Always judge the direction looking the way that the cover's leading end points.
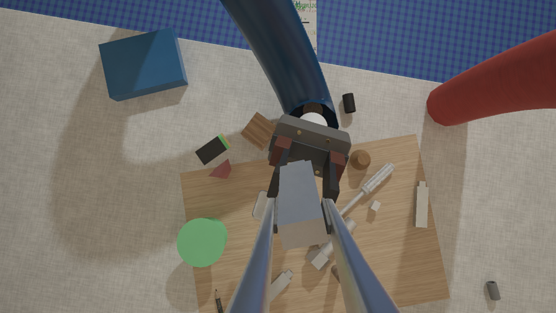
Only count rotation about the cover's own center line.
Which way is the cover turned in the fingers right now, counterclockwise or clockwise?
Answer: Counterclockwise
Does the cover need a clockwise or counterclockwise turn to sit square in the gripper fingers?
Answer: Clockwise
